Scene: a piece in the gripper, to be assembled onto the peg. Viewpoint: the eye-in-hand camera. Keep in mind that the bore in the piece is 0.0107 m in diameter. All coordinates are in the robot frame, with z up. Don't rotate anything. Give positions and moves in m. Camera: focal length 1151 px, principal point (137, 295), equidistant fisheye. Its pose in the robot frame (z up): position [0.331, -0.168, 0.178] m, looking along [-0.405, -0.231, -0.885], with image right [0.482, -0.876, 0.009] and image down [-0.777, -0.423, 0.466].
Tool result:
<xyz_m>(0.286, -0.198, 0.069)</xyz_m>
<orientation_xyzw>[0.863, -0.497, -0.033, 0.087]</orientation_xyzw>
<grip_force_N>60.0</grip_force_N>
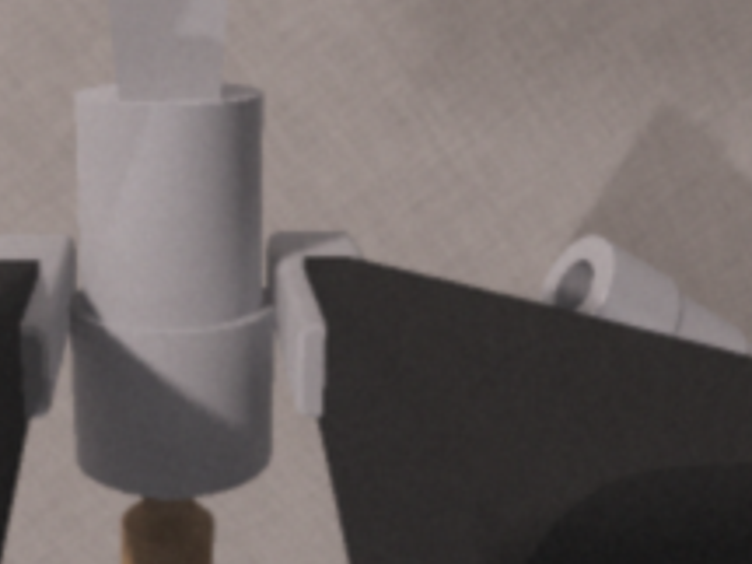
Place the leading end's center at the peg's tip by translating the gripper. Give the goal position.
(0.281, -0.200, 0.070)
